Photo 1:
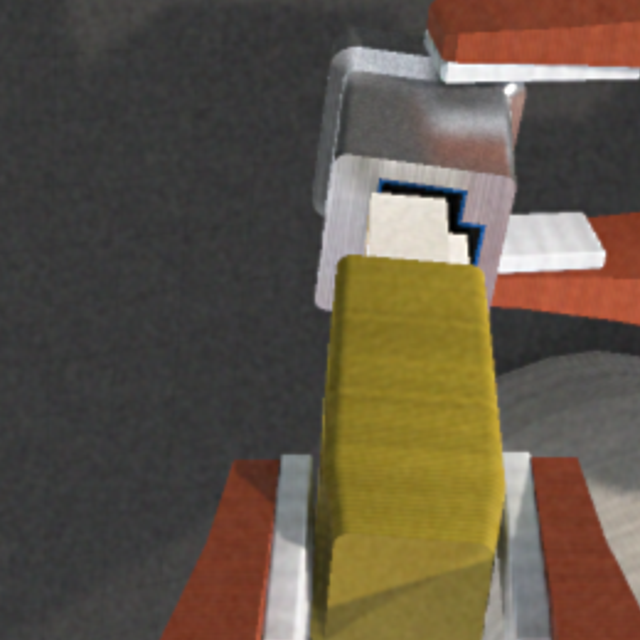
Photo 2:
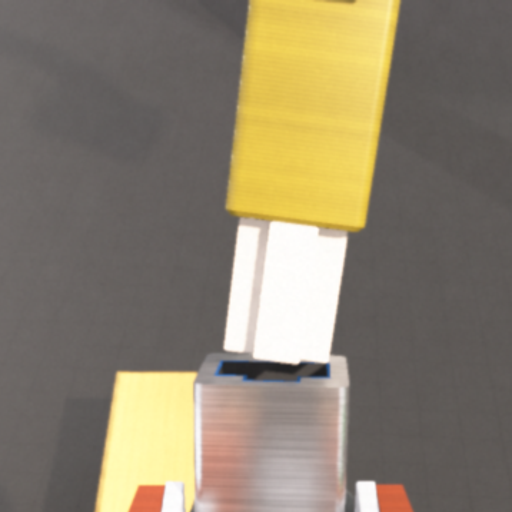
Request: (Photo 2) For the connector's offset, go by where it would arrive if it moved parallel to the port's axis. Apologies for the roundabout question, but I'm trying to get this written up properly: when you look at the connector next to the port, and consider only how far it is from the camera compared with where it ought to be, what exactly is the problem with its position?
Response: It's too far from the camera

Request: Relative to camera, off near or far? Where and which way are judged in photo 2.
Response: Far

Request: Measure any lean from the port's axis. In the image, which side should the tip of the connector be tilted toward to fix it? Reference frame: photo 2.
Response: Right

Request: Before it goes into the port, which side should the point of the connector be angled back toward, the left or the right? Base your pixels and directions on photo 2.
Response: It should be angled back toward the right.
